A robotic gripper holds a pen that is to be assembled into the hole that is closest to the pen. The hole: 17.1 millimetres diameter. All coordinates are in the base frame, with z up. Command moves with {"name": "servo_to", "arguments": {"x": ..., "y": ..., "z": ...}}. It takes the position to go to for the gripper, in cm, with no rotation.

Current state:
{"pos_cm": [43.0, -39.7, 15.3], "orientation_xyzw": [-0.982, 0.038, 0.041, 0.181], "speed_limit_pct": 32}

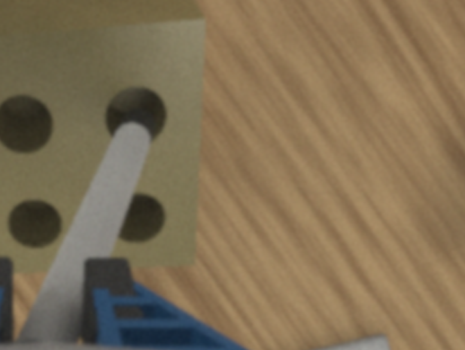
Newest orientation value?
[-0.982, 0.038, 0.041, 0.181]
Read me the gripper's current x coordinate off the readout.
43.0
